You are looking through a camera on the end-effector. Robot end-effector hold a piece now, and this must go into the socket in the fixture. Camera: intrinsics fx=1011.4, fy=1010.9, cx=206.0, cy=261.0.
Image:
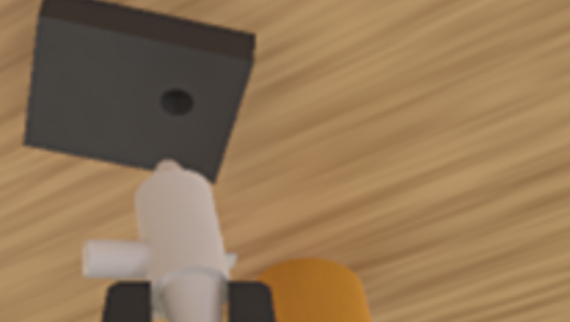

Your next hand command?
Swing the piece's back end 12° left, pivoting on its leading end. Then slide it straight in.
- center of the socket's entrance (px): (176, 102)
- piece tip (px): (167, 168)
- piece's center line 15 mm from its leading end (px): (180, 238)
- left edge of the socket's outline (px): (159, 100)
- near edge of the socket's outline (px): (178, 89)
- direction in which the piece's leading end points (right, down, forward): [-0.15, -0.75, 0.65]
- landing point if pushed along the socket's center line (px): (174, 103)
